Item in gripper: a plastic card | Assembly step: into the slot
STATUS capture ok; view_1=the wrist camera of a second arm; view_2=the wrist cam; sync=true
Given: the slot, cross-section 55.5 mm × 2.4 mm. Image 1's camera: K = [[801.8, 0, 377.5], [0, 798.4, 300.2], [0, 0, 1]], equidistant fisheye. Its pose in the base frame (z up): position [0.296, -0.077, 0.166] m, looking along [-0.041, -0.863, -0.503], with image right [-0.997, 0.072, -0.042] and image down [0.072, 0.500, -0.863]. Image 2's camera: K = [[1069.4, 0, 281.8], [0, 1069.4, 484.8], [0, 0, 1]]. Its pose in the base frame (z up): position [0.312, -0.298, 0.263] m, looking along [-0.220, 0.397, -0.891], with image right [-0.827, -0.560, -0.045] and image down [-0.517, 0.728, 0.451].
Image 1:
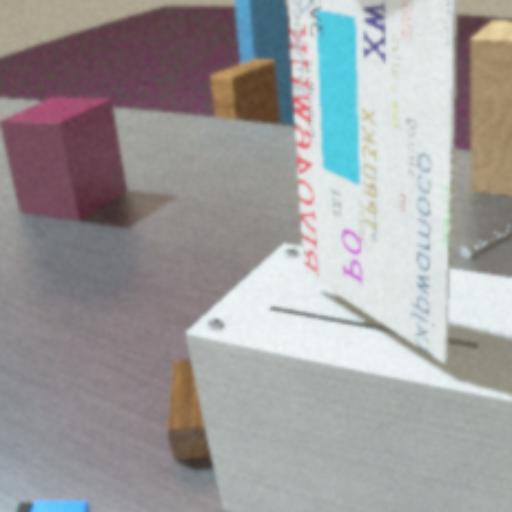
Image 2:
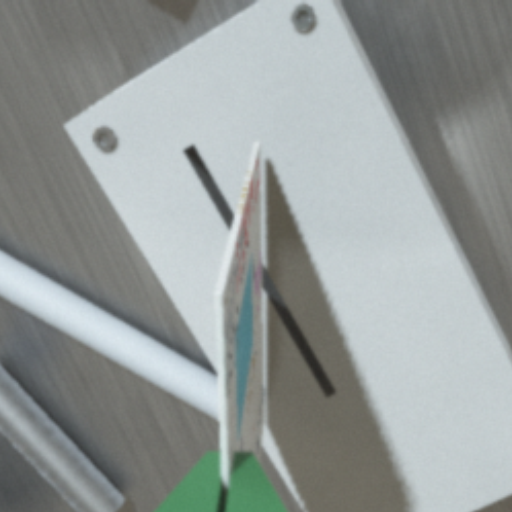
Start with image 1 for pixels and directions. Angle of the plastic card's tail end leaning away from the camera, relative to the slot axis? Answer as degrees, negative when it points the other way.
-0.3
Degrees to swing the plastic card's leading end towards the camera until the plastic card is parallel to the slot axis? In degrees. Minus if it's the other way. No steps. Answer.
0.3
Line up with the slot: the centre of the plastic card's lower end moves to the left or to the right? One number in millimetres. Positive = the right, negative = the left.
0
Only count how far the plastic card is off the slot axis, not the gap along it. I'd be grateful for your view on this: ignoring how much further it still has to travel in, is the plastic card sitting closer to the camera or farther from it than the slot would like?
closer
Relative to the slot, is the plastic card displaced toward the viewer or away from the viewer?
Toward the viewer
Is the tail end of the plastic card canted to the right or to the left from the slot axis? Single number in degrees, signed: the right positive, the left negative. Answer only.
1.5
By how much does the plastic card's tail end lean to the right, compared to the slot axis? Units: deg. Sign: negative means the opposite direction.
1.5
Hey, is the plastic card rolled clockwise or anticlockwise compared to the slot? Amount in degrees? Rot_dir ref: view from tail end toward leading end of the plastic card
29.1° clockwise
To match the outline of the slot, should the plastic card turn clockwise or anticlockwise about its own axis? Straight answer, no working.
anticlockwise
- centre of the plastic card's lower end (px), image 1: (369, 313)
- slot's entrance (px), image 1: (368, 326)
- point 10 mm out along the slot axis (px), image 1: (366, 290)
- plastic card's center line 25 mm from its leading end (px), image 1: (366, 219)
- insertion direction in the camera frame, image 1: [0.04, 0.86, 0.50]
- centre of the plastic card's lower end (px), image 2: (259, 289)
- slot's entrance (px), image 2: (263, 277)
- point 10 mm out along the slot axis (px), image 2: (260, 292)
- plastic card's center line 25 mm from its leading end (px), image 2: (253, 334)
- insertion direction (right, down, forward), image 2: [0.05, -0.45, 0.89]
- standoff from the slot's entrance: 4 mm
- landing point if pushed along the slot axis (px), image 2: (261, 282)
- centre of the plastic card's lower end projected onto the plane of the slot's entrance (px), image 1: (370, 328)
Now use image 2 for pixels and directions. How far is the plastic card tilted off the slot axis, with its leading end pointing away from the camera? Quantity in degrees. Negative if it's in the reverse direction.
-0.9
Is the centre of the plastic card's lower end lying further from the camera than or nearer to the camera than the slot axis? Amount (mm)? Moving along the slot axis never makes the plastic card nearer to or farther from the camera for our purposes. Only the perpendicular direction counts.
1 mm further
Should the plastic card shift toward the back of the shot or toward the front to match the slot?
Toward the front
